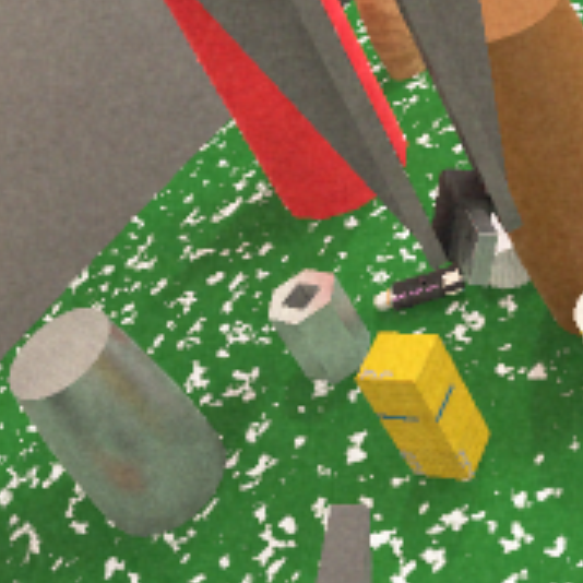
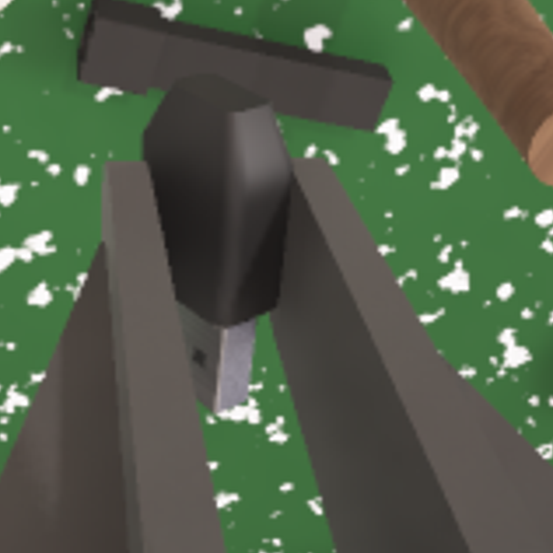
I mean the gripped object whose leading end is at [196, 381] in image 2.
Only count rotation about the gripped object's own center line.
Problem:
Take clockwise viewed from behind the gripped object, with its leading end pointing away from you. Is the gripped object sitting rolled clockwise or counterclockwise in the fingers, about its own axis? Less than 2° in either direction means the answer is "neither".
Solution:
counterclockwise
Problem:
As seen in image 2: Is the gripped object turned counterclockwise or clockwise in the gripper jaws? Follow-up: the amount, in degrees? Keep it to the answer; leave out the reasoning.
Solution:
counterclockwise, 31.6°
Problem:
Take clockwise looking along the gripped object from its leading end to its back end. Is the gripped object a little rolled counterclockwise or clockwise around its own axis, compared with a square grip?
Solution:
clockwise
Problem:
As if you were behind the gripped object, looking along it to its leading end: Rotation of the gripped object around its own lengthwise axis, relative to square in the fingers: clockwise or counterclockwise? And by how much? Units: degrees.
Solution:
counterclockwise, 31.6°
